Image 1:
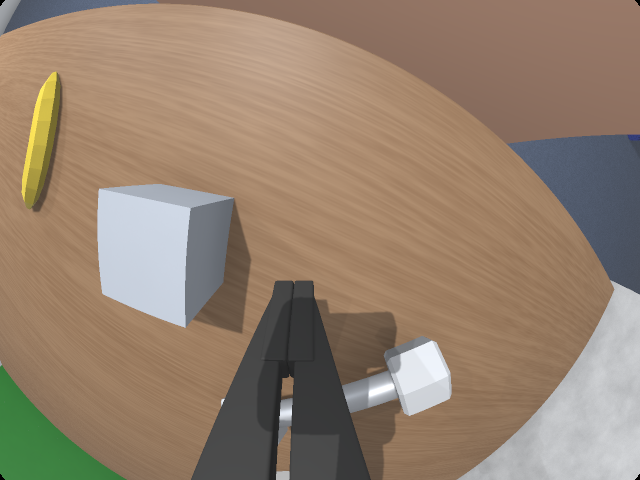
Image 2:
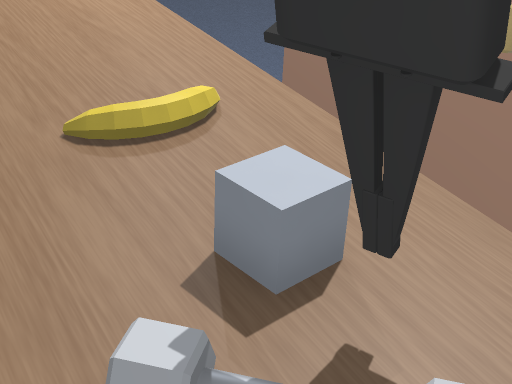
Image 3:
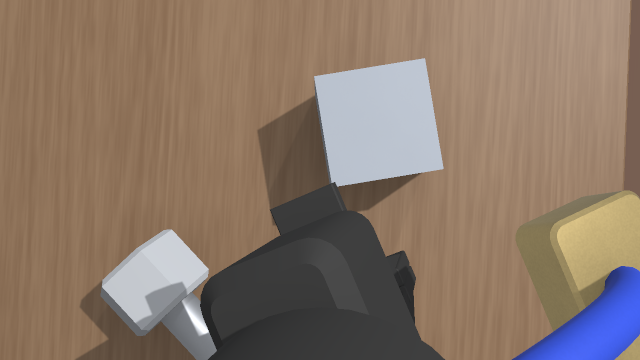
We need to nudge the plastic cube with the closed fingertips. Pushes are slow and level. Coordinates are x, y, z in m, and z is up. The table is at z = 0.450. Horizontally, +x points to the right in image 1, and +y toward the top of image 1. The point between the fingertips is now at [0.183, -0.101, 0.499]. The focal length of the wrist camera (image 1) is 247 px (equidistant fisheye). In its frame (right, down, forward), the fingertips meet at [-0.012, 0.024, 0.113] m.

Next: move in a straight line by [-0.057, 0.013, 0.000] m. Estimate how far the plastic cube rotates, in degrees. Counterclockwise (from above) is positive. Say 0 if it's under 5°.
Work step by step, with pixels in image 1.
The push goes from [294, 290] to [181, 263].
In image 1, it goes mostly left.
The center of mass is at [166, 243]. Projected to the push's height, it's at [148, 252].
The push's line passes through the center of mass.
Pushing left, through the center of mass, slides it with almost no turn.
Answer: 0

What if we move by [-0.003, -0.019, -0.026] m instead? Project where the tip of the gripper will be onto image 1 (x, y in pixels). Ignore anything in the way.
[293, 301]

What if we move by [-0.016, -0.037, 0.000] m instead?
[268, 350]

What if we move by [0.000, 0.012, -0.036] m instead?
[298, 246]
